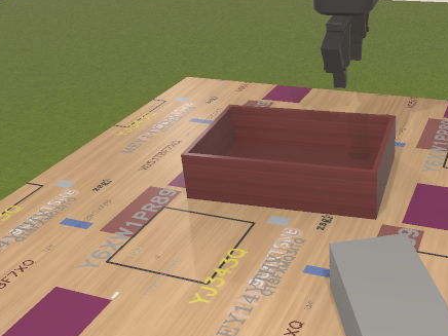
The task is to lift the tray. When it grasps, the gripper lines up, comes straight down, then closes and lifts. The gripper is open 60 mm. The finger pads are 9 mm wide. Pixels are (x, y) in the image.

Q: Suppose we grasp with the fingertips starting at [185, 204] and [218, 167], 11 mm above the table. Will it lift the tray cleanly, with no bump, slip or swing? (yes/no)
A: yes
